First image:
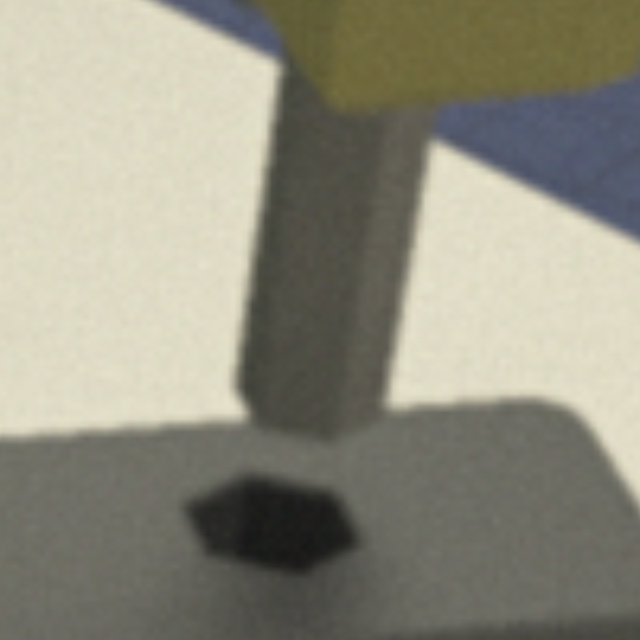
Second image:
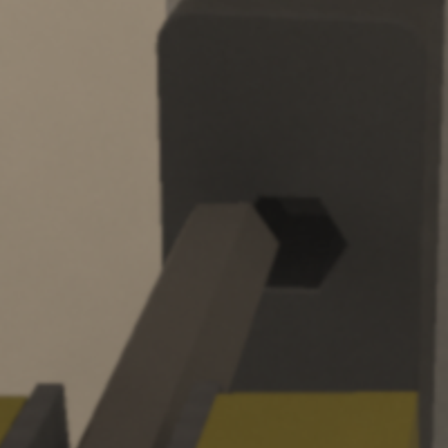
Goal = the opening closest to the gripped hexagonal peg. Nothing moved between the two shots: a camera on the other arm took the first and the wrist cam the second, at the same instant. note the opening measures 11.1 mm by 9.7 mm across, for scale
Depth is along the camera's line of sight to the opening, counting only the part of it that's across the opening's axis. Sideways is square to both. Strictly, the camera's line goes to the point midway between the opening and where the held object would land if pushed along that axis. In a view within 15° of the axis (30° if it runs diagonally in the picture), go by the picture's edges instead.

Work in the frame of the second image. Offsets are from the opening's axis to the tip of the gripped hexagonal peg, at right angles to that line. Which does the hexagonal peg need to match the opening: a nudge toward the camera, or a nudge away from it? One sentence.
It needs a nudge away from the camera.
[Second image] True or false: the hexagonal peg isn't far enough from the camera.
True
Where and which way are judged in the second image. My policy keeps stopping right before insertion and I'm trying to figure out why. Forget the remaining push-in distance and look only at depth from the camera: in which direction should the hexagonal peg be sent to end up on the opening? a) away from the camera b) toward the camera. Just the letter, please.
a
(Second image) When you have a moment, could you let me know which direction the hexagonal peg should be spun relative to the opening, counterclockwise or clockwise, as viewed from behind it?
Clockwise
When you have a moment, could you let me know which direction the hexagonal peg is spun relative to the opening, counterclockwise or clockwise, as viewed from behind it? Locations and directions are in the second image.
Counterclockwise
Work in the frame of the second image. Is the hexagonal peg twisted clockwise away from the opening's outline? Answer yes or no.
No
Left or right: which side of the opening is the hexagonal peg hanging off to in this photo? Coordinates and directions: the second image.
left
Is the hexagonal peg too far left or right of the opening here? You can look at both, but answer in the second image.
left
